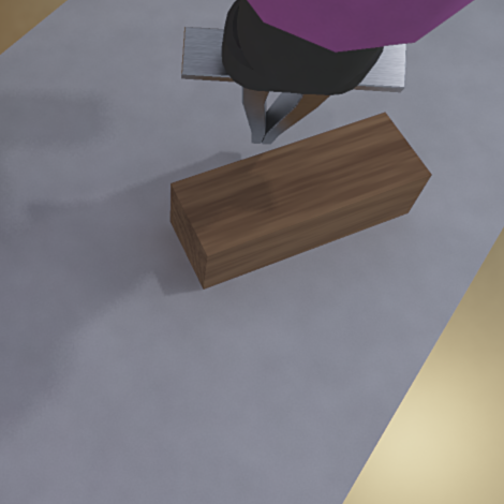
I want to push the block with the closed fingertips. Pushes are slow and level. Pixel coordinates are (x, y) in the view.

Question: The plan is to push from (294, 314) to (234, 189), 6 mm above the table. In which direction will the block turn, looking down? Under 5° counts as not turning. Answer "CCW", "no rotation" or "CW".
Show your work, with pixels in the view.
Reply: In the view, it goes mostly up.
The center of mass is at (296, 199). Projected to the push's height, it's at (291, 212).
The push's line passes left of the center of mass.
Pushing up, left of the center of mass, turns it clockwise.
Answer: CW
